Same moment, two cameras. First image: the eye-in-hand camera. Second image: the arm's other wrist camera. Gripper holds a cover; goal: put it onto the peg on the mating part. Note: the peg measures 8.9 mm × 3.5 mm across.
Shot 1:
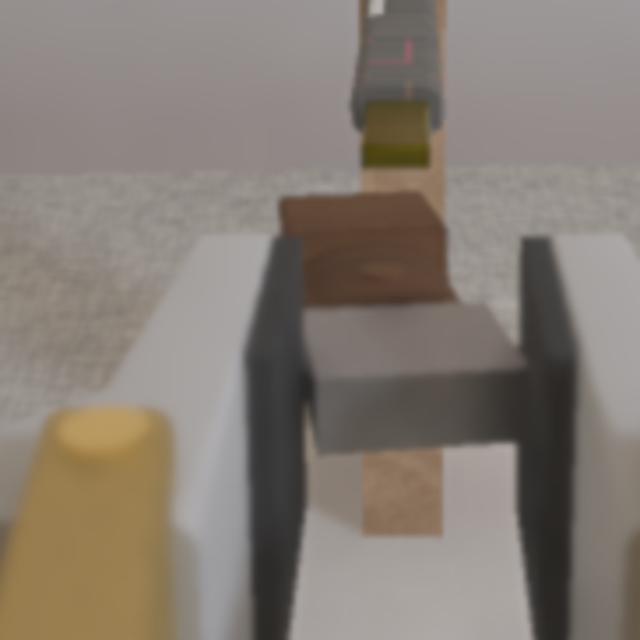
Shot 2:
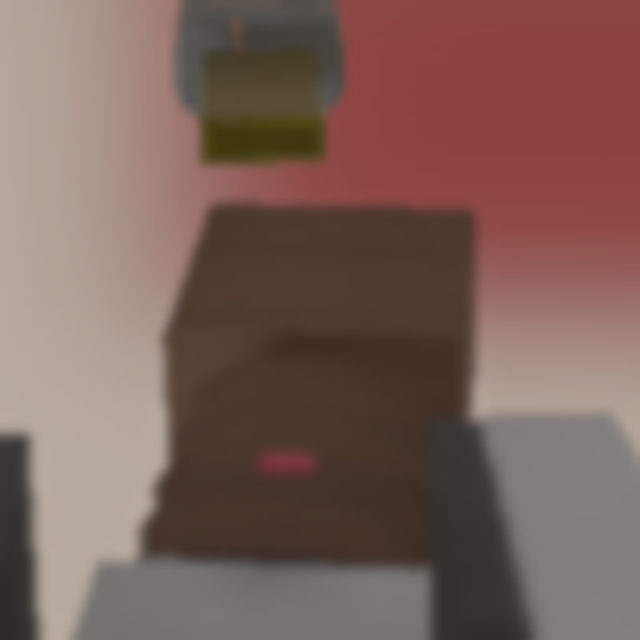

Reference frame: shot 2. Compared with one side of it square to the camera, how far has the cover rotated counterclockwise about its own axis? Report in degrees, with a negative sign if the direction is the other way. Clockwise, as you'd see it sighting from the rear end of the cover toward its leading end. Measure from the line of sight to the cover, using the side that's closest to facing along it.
13
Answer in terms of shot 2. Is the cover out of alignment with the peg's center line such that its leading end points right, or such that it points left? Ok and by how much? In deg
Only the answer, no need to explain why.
right, 8°
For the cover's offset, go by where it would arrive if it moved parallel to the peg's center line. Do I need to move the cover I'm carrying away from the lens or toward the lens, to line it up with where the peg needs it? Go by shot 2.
I need to move it toward the lens.
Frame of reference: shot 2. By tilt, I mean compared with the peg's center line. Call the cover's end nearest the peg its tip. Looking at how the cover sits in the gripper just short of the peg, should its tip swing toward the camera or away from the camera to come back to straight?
Its tip should swing 7° away from the camera.
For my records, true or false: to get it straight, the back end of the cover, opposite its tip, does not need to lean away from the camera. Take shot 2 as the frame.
True
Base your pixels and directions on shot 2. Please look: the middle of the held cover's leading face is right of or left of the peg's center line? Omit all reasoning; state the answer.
right
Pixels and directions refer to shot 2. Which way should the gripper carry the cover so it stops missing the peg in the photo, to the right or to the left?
It should carry it to the left.
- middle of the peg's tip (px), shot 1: (395, 158)
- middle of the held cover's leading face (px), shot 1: (352, 239)
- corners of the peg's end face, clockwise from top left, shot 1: (365, 149), (426, 149), (426, 166), (365, 166)
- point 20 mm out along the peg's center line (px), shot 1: (393, 213)
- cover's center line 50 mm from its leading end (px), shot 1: (421, 404)
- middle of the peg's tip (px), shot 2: (262, 143)
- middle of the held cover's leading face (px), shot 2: (343, 282)
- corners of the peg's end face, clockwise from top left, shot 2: (205, 128), (318, 125), (319, 157), (206, 160)
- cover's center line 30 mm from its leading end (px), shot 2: (280, 562)
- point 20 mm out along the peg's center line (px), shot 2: (265, 228)
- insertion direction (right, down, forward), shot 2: [0.00, -0.24, 0.97]
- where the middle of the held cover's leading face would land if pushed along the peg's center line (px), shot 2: (325, 149)
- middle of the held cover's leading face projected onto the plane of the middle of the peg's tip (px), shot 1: (361, 154)
